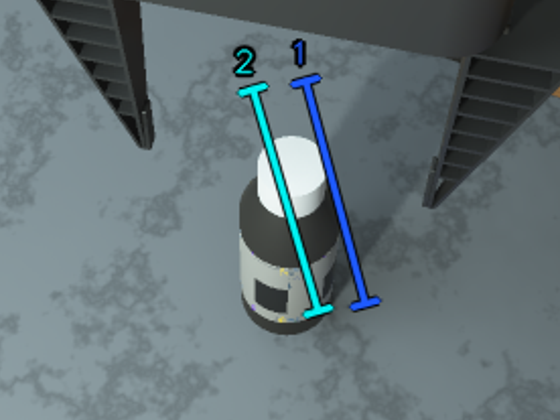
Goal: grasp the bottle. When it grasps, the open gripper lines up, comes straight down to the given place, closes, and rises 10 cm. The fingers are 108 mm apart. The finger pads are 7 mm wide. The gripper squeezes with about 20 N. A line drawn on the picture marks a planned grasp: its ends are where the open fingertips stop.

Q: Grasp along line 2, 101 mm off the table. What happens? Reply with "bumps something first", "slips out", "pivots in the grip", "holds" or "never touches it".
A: holds
